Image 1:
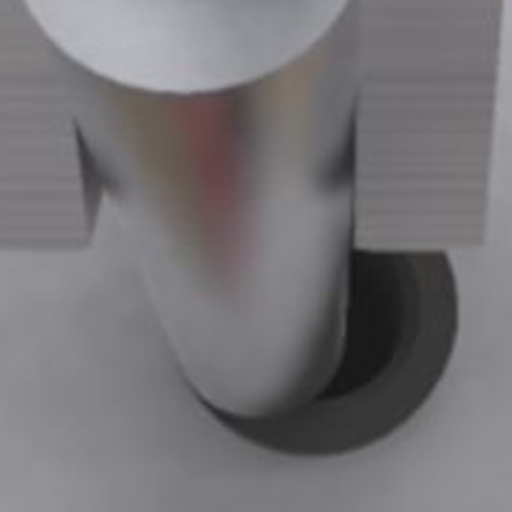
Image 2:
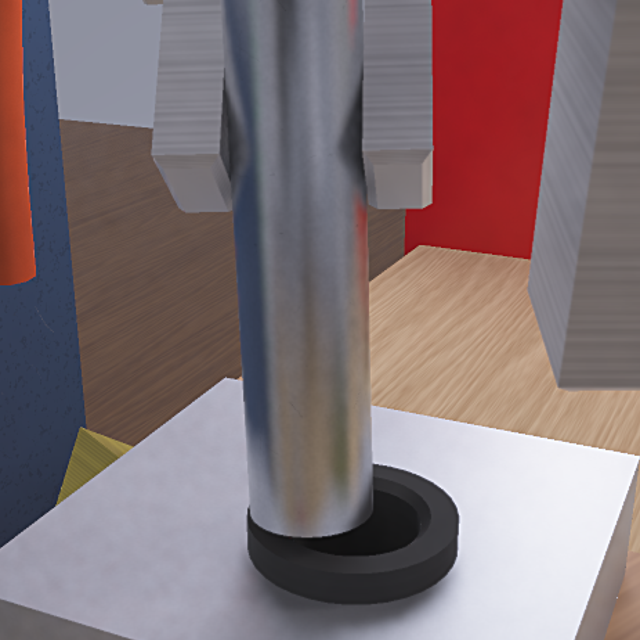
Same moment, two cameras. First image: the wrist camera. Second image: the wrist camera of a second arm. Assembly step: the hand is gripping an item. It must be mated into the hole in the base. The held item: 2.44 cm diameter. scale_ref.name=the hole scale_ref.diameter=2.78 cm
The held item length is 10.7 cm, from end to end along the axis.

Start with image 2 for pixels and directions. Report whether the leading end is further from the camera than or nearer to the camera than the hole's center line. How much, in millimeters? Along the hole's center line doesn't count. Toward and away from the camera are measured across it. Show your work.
Leading end at (311, 508), hole at (352, 512)
Gap along the axis ≈ 3.5 mm
Pushed straight in, it lands at (311, 523)
Its miss has a component of 11.3 px nearer to the camera
Scale that way ≈ 2.62 px/mm
Offset = 11.3 / 2.62 = 4.3 mm
Answer: nearer, 4.3 mm
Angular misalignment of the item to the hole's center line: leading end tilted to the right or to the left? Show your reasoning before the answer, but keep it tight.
Leading end at (311, 508)
50 mm back along its center line: (302, 261)
If it were straight, that would be at (311, 266)
The difference has a component of 10.0 px to the left
At about 5.48 px/mm, that's 10.0 / 5.48 = 1.8 mm
Its rear end leans asin(1.8 / 50) = 2° that way, so its leading end points to the right
Answer: right
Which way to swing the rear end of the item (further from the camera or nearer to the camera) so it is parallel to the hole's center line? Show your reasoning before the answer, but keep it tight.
If it were straight, the item would be seen about 59° from end-on
It's seen about 64° from end-on
Its rear end leans 64 - 59 = 5° further from the camera, so its leading end points nearer to the camera
Answer: nearer
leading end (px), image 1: (259, 333)
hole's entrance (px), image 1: (314, 305)
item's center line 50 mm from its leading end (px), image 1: (238, 214)
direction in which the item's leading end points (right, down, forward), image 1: [0.00, 0.36, 0.93]
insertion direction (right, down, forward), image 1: [-0.04, 0.28, 0.96]
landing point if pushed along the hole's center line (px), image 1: (259, 337)
